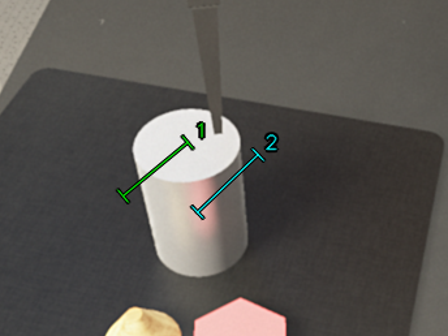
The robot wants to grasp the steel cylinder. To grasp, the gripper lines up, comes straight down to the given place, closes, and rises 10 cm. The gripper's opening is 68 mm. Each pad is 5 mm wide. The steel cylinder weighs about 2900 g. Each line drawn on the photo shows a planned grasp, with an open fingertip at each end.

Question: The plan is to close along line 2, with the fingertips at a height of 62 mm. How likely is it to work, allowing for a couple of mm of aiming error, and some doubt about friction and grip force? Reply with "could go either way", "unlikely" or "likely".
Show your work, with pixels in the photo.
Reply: Open fingertips: (197, 212) and (258, 154)
Way in: a finger hits the steel cylinder at (193, 176).
Answer: unlikely
